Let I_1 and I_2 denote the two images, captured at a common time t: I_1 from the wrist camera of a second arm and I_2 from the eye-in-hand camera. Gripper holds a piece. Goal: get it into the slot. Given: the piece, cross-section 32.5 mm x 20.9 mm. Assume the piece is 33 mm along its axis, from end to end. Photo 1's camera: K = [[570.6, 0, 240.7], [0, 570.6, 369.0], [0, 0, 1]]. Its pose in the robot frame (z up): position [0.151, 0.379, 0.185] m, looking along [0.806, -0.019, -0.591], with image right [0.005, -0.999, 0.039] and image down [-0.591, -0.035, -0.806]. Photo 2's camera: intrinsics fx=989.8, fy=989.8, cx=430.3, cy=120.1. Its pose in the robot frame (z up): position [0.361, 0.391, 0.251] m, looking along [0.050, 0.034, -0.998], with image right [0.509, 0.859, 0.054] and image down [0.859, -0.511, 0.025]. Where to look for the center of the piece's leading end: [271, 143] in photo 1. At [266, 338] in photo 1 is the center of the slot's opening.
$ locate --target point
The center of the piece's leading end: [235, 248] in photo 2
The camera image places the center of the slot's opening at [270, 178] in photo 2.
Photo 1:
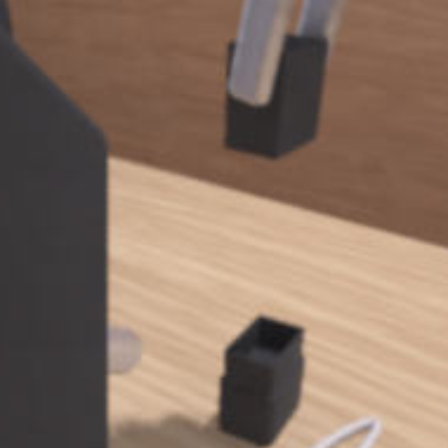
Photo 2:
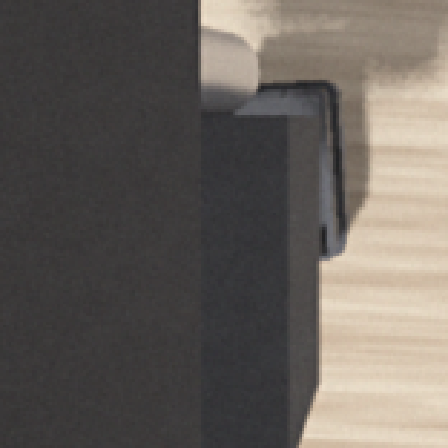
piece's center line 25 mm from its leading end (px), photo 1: [278, 67]
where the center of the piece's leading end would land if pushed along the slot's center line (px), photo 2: [292, 186]
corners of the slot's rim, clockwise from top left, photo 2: [211, 101], [317, 94], [328, 254], [223, 262]

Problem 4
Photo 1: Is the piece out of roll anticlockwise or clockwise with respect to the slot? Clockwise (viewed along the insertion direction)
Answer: clockwise
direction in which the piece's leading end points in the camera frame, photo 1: [-0.05, 0.78, 0.62]
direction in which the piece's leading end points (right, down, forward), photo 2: [-0.02, 0.00, 1.00]
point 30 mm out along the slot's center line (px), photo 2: [252, 192]
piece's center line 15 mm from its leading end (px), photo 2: [211, 266]

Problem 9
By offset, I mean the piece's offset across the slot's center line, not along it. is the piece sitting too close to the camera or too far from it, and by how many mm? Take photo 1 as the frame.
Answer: too far from the camera, 4 mm

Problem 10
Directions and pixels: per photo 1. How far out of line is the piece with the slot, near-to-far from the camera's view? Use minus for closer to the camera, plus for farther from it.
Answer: +4 mm
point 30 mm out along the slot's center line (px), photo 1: [270, 278]
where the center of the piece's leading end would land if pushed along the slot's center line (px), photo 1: [258, 334]
